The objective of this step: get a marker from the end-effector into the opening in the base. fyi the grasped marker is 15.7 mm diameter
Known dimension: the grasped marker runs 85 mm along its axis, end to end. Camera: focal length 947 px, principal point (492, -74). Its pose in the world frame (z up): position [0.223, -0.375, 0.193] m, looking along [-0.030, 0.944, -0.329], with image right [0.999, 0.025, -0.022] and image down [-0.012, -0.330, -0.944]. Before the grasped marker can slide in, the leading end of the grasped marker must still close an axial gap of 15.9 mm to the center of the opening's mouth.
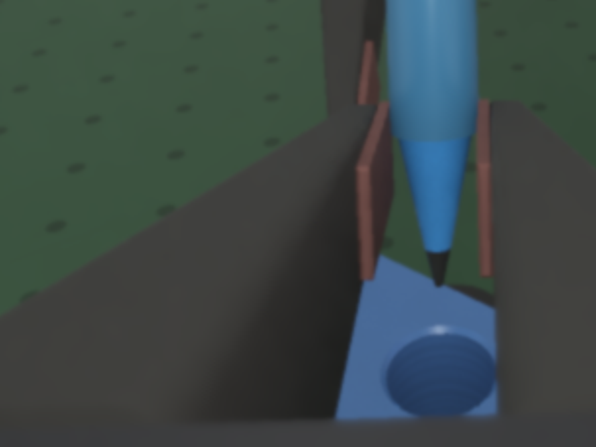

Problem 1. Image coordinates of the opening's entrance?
(440, 369)
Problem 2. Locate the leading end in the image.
(438, 285)
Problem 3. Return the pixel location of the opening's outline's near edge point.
(443, 414)
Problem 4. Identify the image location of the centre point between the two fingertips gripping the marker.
(435, 146)
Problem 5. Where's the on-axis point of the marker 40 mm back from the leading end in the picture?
(432, 62)
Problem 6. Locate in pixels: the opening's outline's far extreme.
(439, 329)
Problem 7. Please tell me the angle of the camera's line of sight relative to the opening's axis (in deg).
46°
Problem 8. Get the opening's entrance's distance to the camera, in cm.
18.9 cm
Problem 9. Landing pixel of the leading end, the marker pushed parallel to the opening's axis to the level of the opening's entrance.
(442, 356)
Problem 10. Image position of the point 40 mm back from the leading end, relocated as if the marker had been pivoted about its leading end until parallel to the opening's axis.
(429, 85)
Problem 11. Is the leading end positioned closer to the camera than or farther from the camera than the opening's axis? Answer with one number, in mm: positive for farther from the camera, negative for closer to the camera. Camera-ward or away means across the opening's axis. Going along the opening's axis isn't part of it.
3.1
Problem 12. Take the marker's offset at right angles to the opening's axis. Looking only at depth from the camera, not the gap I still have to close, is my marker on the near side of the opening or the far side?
It's on the far side.
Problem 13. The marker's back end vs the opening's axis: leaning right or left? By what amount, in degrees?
Right, 1°
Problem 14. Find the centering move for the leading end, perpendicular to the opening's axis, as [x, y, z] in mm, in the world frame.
[0.0, -3.1, 0.0]
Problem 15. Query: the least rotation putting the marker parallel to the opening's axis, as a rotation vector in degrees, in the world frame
[16, 1, 0]
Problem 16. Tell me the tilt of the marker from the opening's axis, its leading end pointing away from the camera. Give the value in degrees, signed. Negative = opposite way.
-16
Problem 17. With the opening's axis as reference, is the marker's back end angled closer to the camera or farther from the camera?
Farther
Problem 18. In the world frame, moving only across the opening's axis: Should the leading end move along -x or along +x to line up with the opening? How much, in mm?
0.0 mm
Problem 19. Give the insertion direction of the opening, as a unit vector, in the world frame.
[0.00, 0.00, -1.00]
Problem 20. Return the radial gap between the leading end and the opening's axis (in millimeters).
3.1 mm
